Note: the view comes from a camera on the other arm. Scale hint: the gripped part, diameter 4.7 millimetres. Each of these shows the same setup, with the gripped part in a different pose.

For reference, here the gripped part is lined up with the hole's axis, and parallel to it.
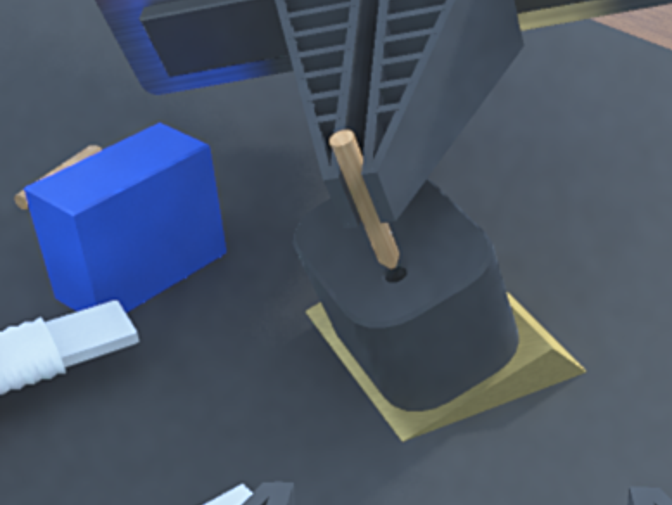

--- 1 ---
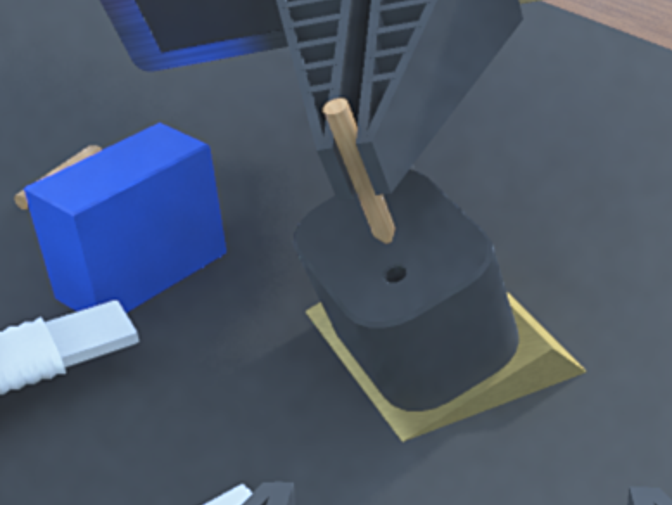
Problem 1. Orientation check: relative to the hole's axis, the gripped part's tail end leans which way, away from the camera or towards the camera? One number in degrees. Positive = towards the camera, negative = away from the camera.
0
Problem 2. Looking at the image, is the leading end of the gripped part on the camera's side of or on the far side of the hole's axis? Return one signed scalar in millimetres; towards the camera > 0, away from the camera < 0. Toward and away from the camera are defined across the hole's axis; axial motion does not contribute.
0.4
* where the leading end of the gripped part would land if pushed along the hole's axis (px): (400, 272)

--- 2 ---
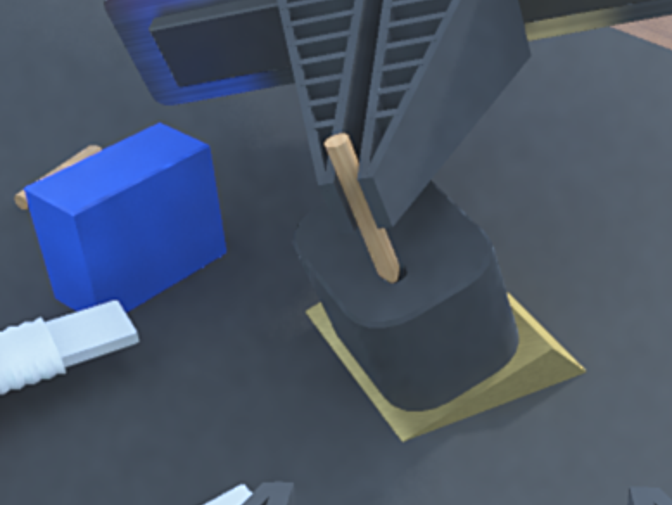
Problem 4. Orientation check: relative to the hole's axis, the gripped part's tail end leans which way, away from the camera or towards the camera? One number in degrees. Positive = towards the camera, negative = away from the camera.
-8
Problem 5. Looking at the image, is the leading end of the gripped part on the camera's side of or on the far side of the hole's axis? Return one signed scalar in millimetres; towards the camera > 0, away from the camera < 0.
4.6
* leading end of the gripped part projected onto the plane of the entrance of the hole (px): (396, 287)

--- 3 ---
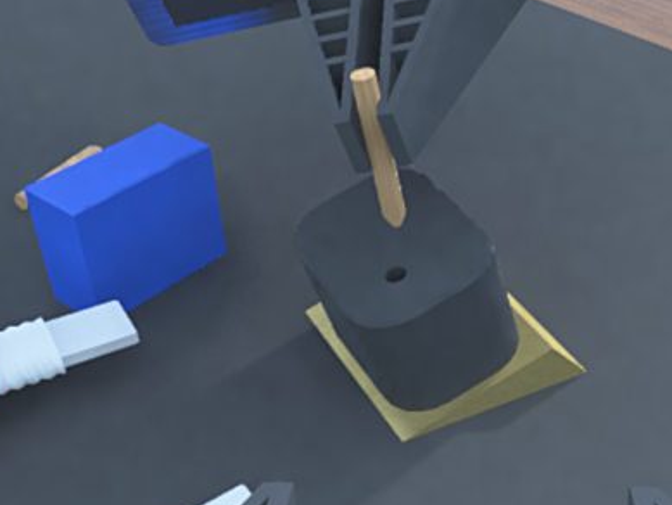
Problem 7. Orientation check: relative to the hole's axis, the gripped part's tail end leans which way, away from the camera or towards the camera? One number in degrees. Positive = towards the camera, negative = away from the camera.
-5
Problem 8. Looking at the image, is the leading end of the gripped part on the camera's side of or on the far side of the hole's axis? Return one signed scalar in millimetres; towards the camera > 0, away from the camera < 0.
-1.0
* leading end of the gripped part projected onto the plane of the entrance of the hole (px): (411, 263)
